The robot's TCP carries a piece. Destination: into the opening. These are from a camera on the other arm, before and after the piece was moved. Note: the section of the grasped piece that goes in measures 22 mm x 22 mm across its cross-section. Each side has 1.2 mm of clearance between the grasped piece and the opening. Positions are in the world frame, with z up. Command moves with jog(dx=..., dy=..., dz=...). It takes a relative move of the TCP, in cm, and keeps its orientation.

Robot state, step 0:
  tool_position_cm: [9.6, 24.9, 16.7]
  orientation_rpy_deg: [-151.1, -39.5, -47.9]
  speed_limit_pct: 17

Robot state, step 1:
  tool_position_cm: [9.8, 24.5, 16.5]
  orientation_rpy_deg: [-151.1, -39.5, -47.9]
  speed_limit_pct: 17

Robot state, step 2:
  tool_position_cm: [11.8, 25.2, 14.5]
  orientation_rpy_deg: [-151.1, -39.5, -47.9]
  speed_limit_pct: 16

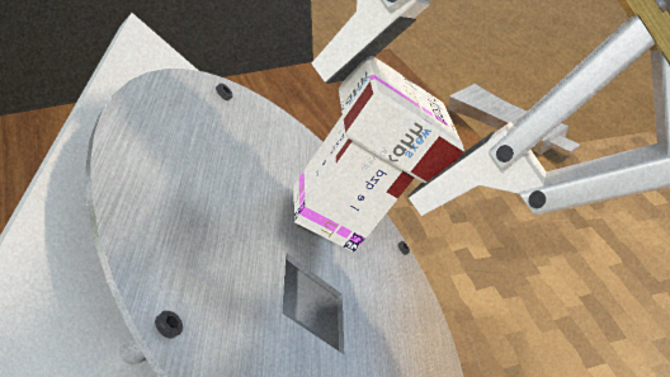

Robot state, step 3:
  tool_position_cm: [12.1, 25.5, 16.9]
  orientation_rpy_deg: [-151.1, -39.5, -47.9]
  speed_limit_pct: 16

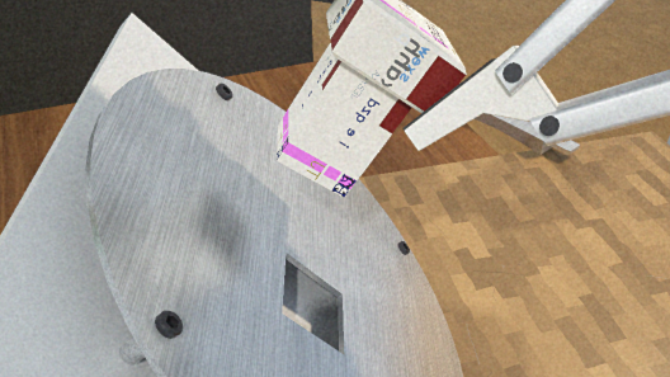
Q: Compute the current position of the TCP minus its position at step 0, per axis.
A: [2.5, 0.6, 0.2]
